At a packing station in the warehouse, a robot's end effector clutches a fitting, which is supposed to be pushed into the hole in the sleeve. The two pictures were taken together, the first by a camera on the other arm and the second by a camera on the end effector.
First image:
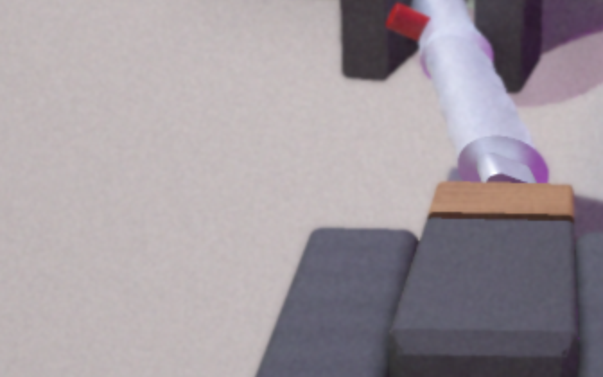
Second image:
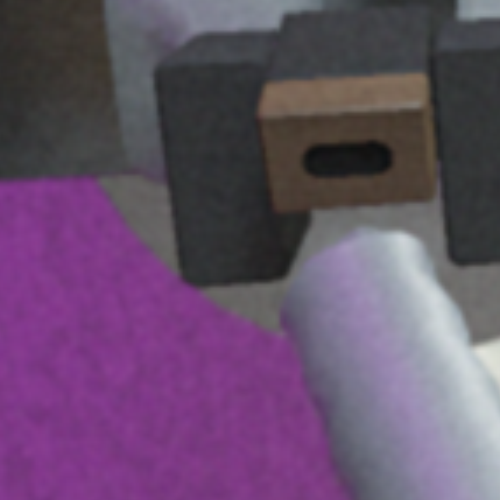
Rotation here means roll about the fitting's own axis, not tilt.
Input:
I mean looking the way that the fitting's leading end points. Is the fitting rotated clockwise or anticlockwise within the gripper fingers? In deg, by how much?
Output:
26° anticlockwise
